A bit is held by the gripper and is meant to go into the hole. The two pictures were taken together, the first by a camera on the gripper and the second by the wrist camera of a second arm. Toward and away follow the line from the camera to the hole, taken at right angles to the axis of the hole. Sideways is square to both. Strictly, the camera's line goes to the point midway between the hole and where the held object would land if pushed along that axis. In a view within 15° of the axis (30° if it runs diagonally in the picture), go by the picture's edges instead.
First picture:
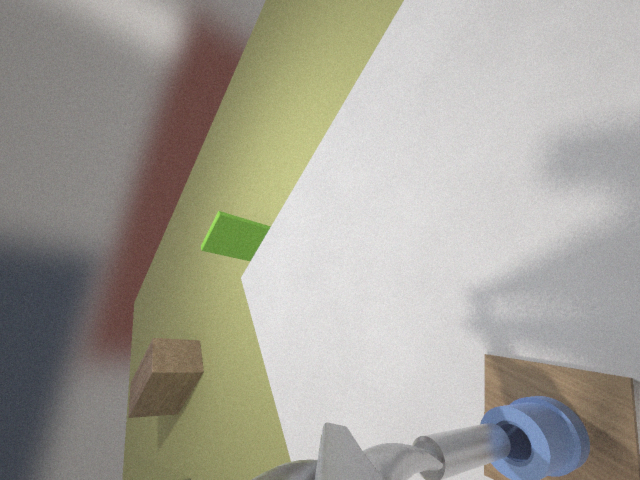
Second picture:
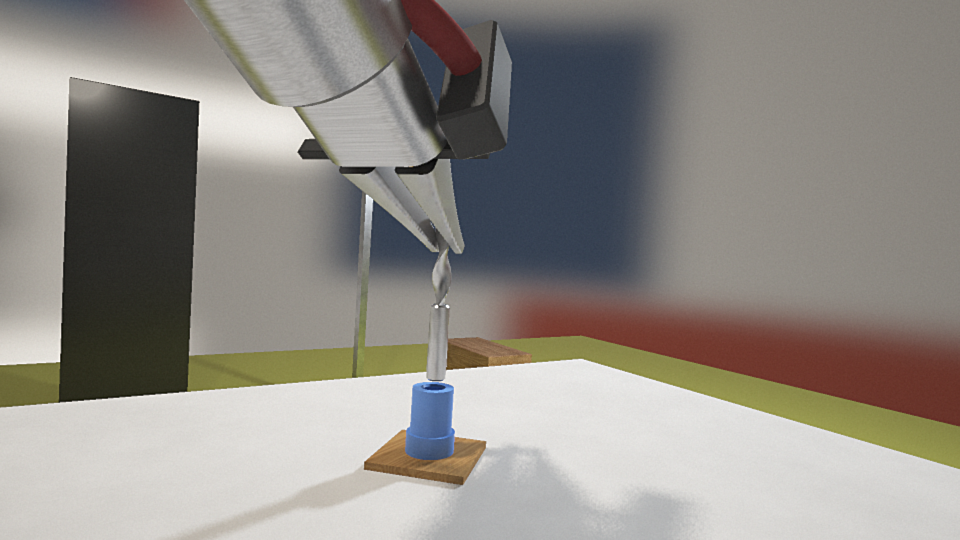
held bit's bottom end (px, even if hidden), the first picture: (495, 440)
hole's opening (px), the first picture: (511, 442)
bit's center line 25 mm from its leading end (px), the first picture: (459, 449)
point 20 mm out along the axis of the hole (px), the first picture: (485, 450)
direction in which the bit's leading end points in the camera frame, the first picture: [0.78, 0.24, 0.58]
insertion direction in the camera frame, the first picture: [0.78, 0.24, 0.58]
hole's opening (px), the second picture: (433, 387)
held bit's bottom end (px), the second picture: (435, 379)
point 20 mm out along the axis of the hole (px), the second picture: (435, 352)
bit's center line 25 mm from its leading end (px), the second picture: (438, 337)
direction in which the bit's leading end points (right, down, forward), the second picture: [-0.06, 1.00, 0.04]
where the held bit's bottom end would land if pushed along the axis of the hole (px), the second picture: (435, 385)
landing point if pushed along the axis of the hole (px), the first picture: (499, 439)
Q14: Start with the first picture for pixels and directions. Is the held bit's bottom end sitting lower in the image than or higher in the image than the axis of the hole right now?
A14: higher
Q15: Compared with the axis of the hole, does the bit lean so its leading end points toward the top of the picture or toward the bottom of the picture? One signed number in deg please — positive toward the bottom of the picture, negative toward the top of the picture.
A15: 0.0
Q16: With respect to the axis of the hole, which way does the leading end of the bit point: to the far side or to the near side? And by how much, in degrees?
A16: 0.0°
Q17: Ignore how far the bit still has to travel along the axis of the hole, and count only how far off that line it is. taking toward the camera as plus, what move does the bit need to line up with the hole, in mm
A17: +4 mm
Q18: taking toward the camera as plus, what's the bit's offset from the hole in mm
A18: -4 mm
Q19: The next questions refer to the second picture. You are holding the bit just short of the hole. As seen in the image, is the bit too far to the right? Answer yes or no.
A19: Yes
